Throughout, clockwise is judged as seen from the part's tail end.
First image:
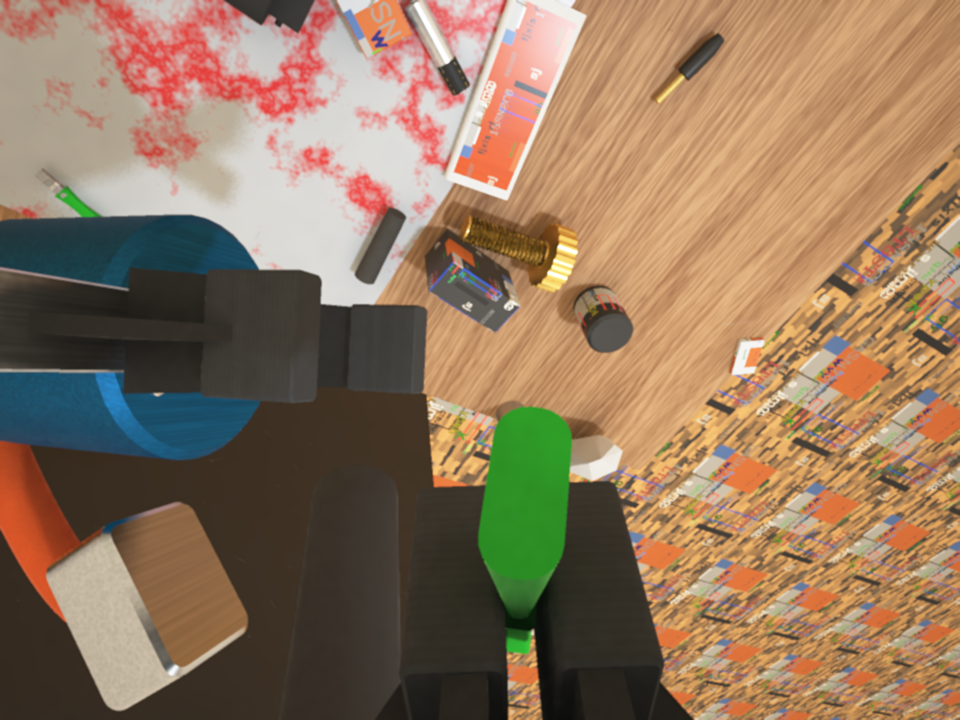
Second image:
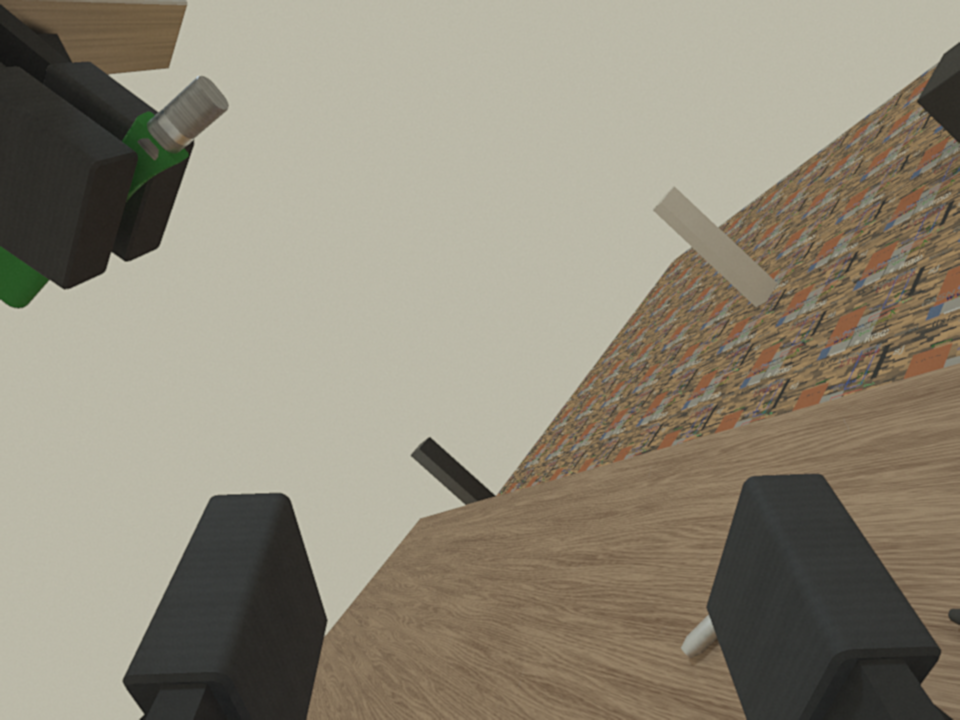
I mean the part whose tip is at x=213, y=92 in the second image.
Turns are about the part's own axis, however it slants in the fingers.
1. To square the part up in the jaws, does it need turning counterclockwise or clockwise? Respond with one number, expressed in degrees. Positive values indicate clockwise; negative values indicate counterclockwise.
-10.0
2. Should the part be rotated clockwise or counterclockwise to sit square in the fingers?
Counterclockwise
